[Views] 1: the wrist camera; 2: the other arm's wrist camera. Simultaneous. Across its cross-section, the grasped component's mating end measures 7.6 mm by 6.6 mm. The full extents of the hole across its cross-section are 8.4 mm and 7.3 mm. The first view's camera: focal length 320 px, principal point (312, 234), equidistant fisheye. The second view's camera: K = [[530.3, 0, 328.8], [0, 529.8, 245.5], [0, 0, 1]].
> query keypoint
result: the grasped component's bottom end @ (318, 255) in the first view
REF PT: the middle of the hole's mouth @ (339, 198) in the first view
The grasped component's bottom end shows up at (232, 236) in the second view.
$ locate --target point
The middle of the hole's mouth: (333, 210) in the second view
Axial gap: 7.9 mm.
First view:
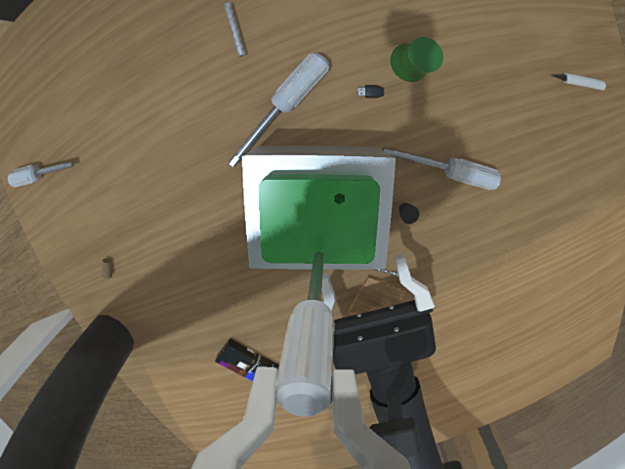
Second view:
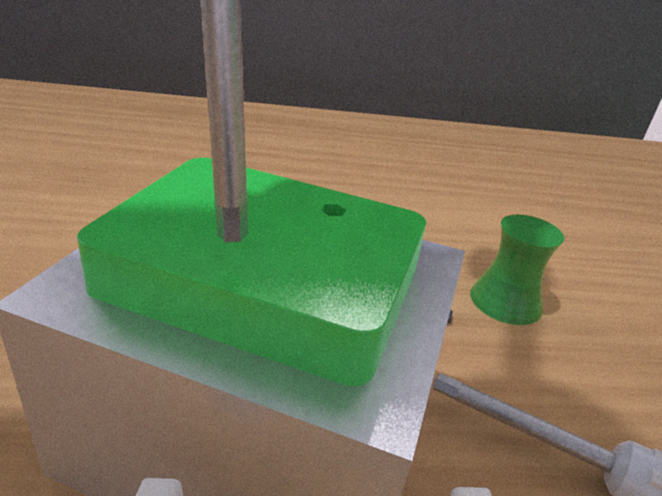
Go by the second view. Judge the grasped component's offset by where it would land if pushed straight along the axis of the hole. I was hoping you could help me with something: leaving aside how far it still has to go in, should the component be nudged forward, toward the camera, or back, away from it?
back
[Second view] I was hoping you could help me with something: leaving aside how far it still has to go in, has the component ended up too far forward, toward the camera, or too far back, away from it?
forward
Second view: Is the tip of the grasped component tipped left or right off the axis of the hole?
right
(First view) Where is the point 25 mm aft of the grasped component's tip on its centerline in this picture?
(317, 272)
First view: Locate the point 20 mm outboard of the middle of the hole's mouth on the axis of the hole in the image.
(342, 207)
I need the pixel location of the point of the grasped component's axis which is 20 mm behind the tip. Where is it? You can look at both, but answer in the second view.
(228, 161)
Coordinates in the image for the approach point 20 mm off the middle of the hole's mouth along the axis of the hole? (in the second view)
(341, 149)
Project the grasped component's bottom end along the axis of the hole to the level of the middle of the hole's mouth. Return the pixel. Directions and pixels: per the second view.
(232, 262)
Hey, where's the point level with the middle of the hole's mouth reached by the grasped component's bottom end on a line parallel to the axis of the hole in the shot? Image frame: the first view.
(318, 251)
